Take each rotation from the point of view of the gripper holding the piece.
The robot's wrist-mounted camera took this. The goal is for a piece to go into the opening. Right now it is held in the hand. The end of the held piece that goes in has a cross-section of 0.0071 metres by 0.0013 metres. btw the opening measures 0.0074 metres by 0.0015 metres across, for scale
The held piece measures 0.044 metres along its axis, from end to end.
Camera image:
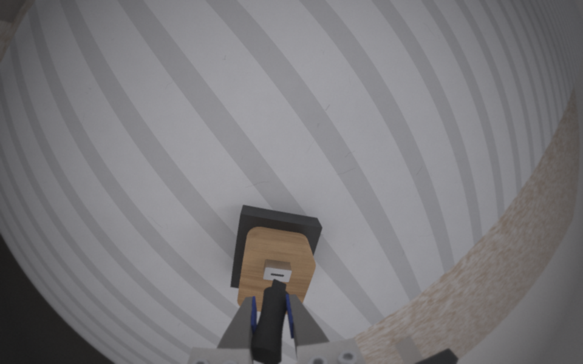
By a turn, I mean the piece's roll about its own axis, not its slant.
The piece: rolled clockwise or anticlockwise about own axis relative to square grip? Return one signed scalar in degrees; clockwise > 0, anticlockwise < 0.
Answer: 29
